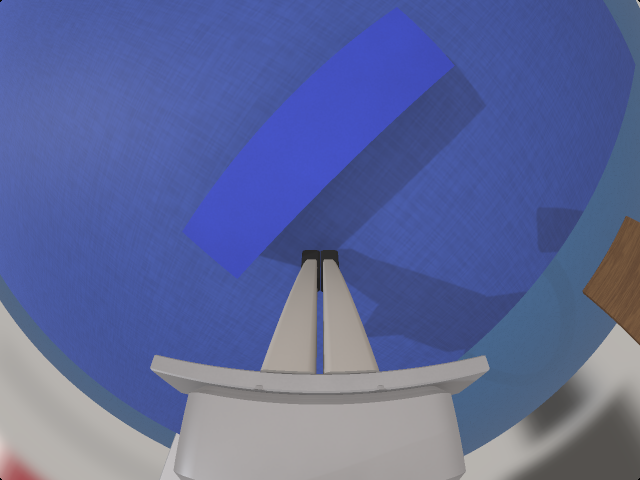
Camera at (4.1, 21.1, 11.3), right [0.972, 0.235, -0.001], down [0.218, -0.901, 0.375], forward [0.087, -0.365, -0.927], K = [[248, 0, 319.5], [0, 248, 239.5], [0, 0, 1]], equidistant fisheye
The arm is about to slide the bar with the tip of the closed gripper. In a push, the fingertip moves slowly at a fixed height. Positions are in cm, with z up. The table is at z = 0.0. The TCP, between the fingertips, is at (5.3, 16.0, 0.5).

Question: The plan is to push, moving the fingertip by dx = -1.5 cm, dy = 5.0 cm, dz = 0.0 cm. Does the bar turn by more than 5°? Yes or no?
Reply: Yes

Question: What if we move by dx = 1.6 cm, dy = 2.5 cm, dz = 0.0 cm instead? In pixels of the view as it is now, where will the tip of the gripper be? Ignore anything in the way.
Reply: (367, 216)
